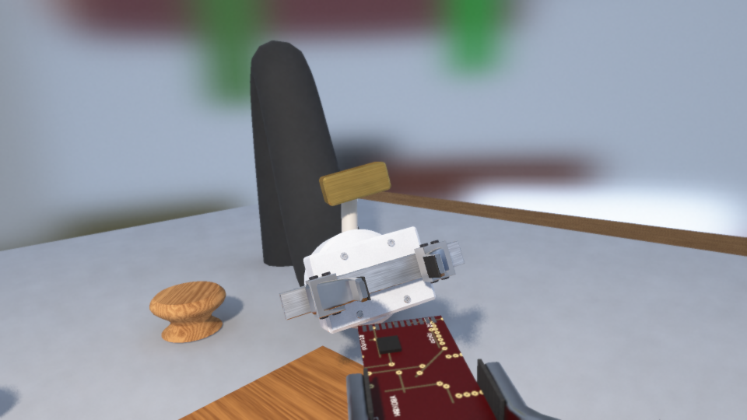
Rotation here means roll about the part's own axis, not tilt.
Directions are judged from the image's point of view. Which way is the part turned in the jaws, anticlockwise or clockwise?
Anticlockwise

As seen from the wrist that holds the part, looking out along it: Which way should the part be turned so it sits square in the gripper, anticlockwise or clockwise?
Clockwise

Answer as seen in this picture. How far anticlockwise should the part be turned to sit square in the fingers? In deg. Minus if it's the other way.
-2.6
